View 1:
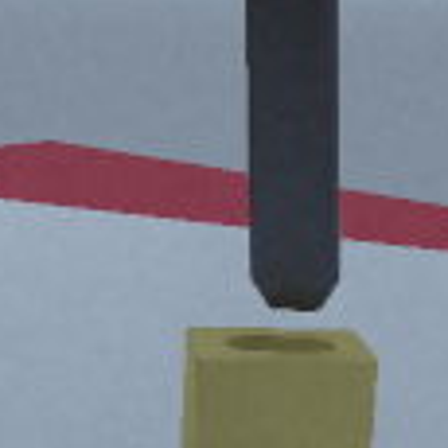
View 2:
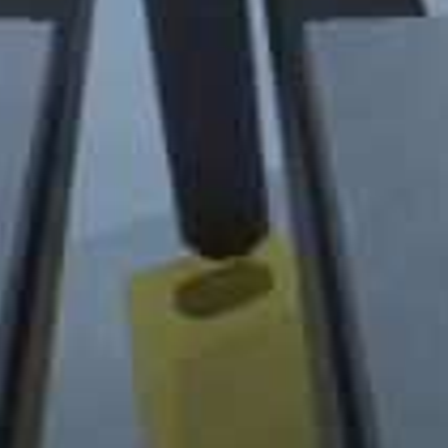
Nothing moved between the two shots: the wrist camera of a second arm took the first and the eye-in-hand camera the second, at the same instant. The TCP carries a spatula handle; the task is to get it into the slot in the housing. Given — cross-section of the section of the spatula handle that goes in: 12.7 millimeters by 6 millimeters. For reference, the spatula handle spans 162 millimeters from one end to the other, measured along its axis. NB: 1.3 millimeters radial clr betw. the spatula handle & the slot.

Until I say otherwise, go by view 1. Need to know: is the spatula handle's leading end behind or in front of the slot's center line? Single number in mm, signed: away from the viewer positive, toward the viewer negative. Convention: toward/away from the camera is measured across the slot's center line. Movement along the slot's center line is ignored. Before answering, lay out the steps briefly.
View 1: leading end at (295, 307), slot at (279, 343)
View 2: leading end at (227, 250), slot at (222, 288)
Let g be the gap along the axis, d the offset away from view 1's camera, and s the offset to the right in view 1
s ≈ 1.9 mm
In view 1 it looks 5.1 mm out along the axis: 0.97 g + 0.25 d = 5.1
In view 2 it looks 5.7 mm out along the axis: 0.67 g + 0.7 d + 0.22 s = 5.7
Solving: g = 4.4 mm, d = 3.3 mm
Answer: +3.3

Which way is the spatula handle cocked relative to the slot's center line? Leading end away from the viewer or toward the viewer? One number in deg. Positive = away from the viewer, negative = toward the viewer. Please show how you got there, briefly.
If it were straight, the spatula handle would be seen about 77° from end-on
It's seen about 76° from end-on
Its back end leans 77 - 76 = 1° toward the viewer, so its leading end points away from the viewer
Answer: +1

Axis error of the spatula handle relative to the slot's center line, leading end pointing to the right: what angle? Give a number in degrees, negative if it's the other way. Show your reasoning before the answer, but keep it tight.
Leading end at (295, 307)
30 mm back along its center line: (292, 90)
If it were straight, that would be at (307, 90)
The difference has a component of 15.0 px to the left
At about 7.49 px/mm, that's 15.0 / 7.49 = 2.0 mm
Its back end leans asin(2.0 / 30) = 4° that way, so its leading end points to the right
Answer: +4

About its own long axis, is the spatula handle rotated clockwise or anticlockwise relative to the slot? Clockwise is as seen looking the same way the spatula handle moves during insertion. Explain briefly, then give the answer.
Across its leading end, its midline runs from (269, 305) to (321, 309)
Matched to the slot, that would run from (267, 308) to (322, 306)
So it's rolled about 28° clockwise
Answer: clockwise

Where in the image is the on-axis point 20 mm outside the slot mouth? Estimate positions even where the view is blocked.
(287, 199)

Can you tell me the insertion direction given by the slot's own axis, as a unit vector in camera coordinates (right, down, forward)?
[-0.03, 0.98, 0.21]

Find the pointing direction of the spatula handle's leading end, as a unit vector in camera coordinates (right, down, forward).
[0.03, 0.98, 0.22]

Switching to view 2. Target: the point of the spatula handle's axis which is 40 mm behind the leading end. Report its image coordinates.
(199, 33)

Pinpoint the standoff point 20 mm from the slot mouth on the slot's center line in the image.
(219, 189)

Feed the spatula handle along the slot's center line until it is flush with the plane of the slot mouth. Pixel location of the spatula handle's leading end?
(227, 271)

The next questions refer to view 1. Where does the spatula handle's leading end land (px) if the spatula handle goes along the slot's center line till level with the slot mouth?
(293, 338)
